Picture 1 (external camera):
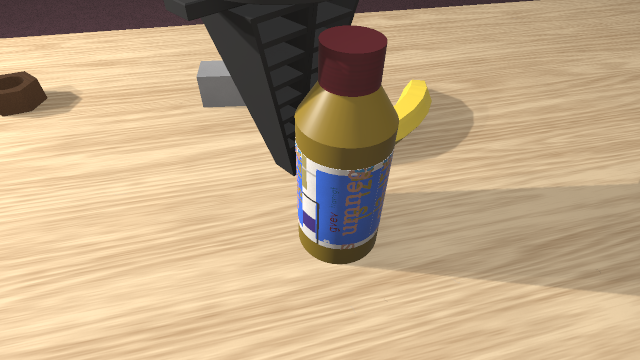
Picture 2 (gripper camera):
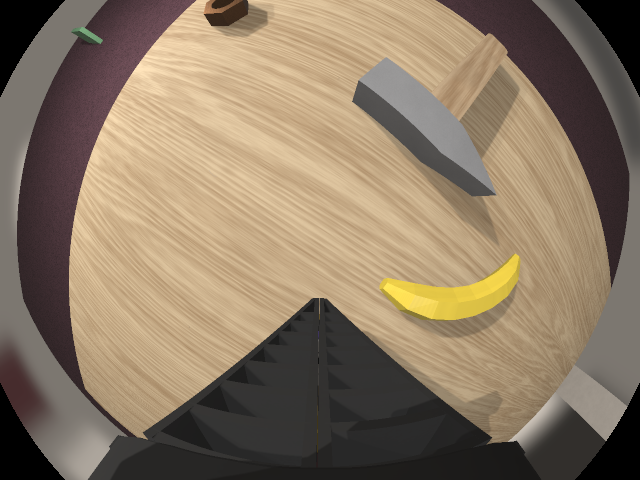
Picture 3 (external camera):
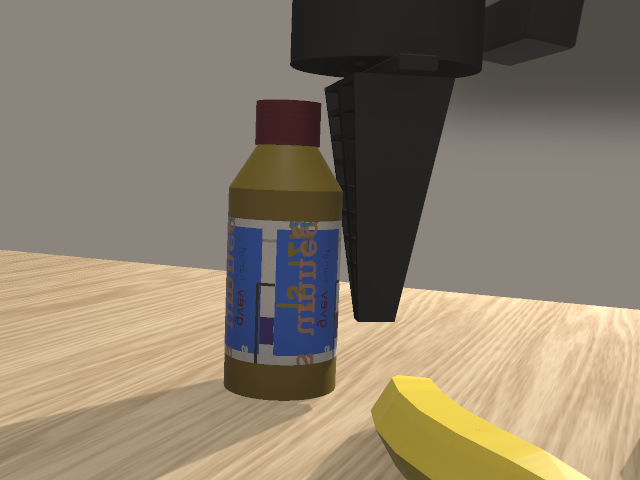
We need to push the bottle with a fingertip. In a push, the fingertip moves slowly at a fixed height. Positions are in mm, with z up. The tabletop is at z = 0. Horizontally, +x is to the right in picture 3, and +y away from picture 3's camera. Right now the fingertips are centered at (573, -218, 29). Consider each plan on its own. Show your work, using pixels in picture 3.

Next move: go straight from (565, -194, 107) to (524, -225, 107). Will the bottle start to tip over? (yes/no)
Center of mass: (283, 266)
Path: (360, 147) to (271, 141)
The push is 107 mm up, and the edge of the base is 25 mm past the center of mass.
Tipping takes table friction over about 0.2, and most tables have more.
Answer: yes

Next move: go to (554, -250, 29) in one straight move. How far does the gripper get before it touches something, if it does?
Path of the gripper's tip: (374, 320) to (332, 333)
Height above the table: 29 mm to 29 mm
After 4 mm, a finger hits the bottle at (340, 190).
Answer: About 4 mm
